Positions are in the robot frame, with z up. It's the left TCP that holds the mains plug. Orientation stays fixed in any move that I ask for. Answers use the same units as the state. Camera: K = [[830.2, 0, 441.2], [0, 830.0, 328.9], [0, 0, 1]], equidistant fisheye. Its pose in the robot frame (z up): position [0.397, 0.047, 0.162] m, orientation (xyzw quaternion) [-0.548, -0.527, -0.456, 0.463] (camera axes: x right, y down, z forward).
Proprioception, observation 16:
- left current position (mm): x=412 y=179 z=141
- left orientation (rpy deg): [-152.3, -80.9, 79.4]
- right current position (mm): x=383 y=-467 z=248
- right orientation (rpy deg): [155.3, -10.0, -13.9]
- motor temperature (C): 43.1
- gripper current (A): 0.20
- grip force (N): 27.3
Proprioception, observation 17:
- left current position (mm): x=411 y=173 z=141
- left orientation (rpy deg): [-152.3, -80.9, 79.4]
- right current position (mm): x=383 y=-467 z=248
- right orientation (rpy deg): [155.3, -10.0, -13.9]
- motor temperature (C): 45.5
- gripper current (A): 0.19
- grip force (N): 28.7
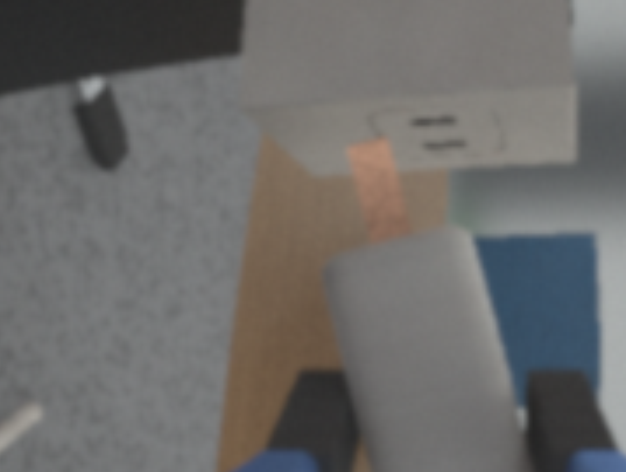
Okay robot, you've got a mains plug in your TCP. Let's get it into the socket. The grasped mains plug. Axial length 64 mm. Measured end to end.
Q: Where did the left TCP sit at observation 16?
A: x=412 y=179 z=141
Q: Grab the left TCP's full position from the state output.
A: x=411 y=173 z=141
